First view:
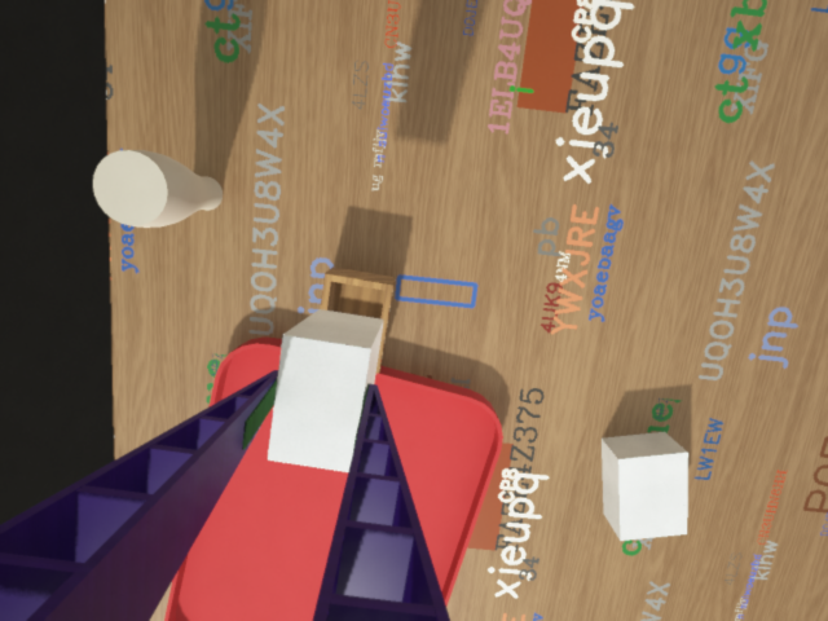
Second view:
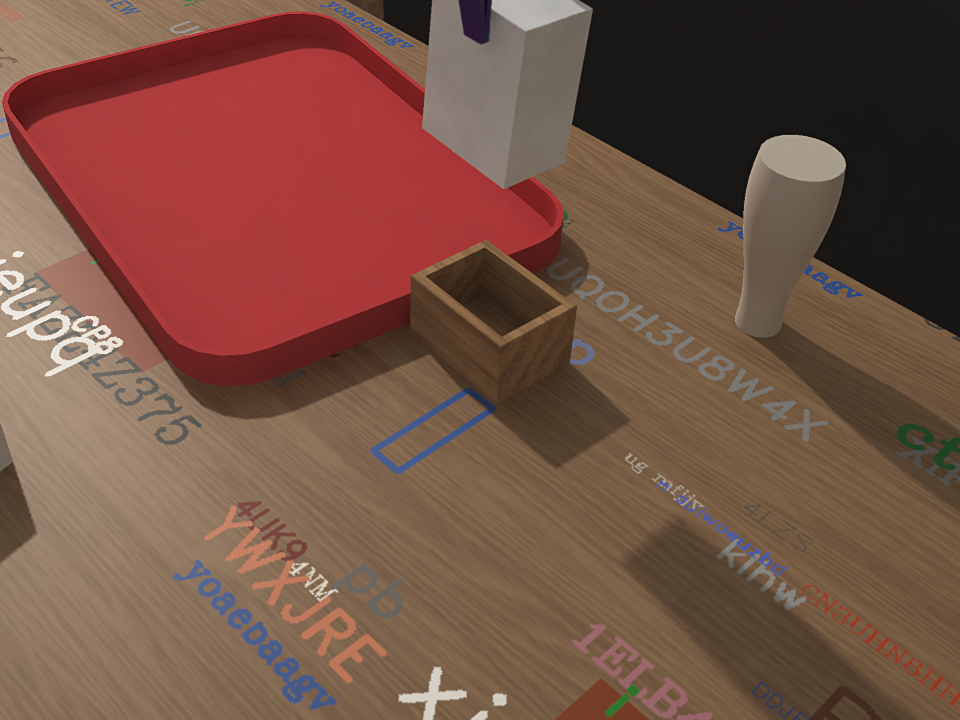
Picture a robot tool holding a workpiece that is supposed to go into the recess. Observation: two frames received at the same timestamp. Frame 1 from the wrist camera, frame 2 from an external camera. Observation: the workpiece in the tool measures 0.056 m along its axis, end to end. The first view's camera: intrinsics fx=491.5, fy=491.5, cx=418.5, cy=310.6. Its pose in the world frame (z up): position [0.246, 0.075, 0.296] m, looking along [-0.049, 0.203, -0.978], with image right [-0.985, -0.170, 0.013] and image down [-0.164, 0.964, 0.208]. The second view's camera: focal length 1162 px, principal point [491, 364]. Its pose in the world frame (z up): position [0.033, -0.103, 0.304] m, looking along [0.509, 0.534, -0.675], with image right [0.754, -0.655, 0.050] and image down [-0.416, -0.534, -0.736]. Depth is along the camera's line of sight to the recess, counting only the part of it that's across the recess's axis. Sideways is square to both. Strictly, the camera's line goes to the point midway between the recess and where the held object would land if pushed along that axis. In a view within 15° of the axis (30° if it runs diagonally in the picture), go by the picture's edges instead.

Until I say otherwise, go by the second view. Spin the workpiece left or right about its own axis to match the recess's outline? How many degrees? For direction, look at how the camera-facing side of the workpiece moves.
left, 1 degree
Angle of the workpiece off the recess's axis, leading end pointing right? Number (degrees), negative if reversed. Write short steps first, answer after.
Leading end at [492, 145]
50 mm back along its center line: [510, 8]
If it were straight, that would be at [501, 5]
The difference has a component of 9.9 px right
At about 3.26 px/mm, that's 9.9 / 3.26 = 3.0 mm
Its back end leans asin(3.0 / 50) = 3° that way, so its leading end points left
=> -3
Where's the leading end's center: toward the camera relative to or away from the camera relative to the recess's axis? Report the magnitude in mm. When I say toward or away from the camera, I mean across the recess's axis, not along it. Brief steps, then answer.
The second view: leading end at [492, 145], recess at [493, 290]
The first view: leading end at [345, 361], recess at [352, 324]
Let g be the gap along the axis, d the offset away from the second view's camera, and s the offset to the right in the second view
s ≈ -3.3 mm
In the second view it looks 48.4 mm out along the axis: 0.78 g + 0.63 d = 48.4
In the first view it looks 15.6 mm out along the axis: 0.26 g + 0.87 d - 0.42 s = 15.6
Solving: g = 64.4 mm, d = -2.9 mm
=> toward, 2.9 mm
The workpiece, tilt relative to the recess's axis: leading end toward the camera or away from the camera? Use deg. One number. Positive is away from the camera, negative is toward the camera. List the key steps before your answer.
Leading end at [492, 145]
50 mm back along its center line: [510, 8]
If it were straight, that would be at [501, 5]
The difference has a component of 1.9 px toward the camera
At about 1.46 px/mm, that's 1.9 / 1.46 = 1.3 mm
Its back end leans asin(1.3 / 50) = 1° that way, so its leading end points away from the camera
=> 1
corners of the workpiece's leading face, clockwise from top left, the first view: [319, 309], [384, 319], [369, 412], [307, 402]
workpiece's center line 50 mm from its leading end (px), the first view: [321, 399]
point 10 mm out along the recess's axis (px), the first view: [350, 328]
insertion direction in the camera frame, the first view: [-0.01, -0.21, 0.98]
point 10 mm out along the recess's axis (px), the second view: [494, 269]
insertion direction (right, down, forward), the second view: [-0.05, 0.74, 0.68]
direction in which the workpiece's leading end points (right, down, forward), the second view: [-0.11, 0.71, 0.69]
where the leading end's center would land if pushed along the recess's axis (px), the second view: [484, 294]
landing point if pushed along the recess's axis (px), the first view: [360, 325]
